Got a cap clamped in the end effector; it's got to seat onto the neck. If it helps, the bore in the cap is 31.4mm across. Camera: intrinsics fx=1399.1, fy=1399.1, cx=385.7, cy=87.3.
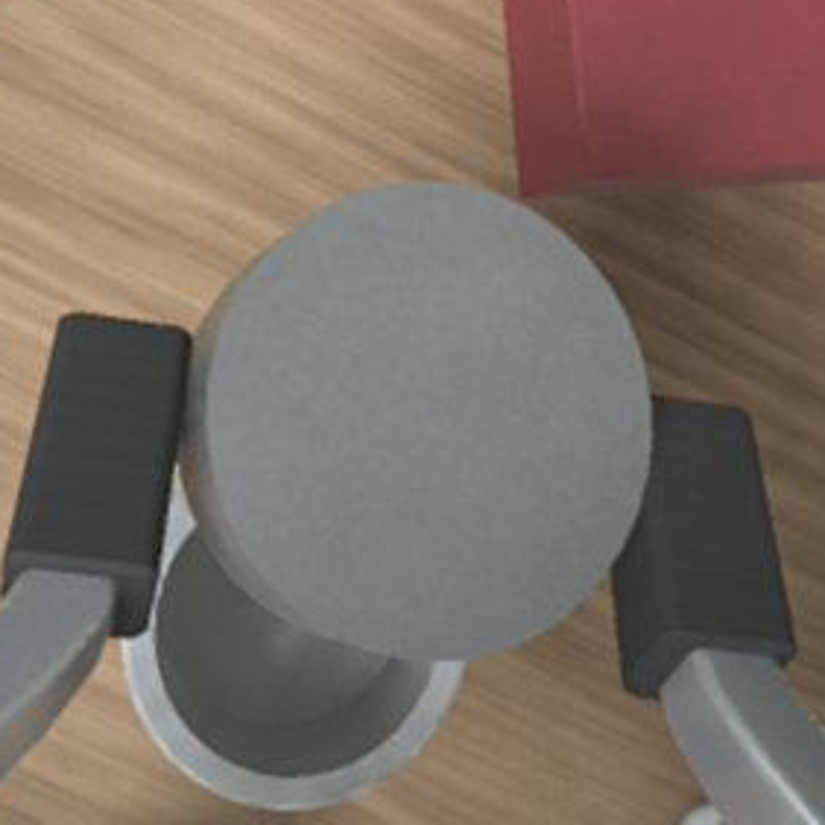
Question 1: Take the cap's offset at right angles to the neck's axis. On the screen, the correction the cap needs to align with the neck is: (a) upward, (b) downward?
(b) downward
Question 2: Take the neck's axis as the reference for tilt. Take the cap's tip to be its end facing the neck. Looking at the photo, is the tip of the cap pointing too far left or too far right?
It's pointing too far left.
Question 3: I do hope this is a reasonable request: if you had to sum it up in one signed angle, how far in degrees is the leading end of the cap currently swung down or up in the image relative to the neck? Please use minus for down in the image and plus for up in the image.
-7°
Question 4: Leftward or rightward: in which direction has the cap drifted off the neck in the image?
Rightward
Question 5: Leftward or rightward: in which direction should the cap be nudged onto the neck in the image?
Leftward
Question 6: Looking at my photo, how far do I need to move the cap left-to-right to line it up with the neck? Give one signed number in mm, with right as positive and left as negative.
-6 mm
